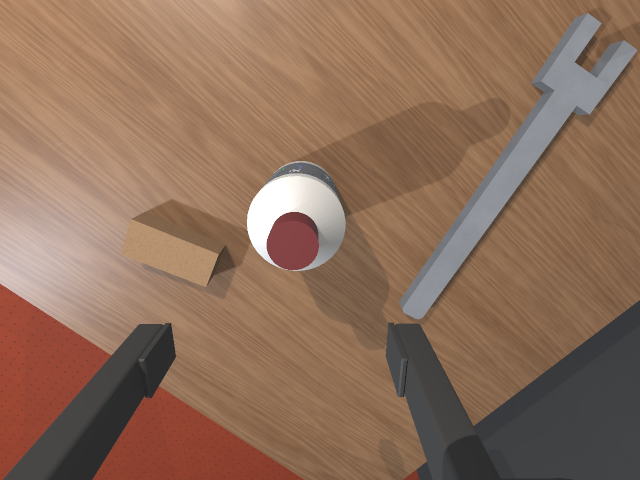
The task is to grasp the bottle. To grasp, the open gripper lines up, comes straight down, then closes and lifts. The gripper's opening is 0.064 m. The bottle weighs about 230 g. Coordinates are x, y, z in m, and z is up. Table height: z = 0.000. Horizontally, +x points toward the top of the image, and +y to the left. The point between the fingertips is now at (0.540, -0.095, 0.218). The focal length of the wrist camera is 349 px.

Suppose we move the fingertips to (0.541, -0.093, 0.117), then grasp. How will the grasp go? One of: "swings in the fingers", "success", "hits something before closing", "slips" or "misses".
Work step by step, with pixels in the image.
Open fingertips: (238, 236) and (350, 236)
Their height above the table: 0.117 m
Way in: clear.
The fingers overlap it by 0.016 m from their tips.
Width at the pads: 0.027 m
Once gripped, the pads press on it head-on.
Weight: about 230 g
Center of mass: (298, 211), 0.001 m horizontally from the middle of where it's gripped
The pads can hold that.
Answer: success

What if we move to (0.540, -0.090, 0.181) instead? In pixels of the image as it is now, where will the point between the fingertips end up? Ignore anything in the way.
(278, 286)

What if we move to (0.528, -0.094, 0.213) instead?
(282, 364)
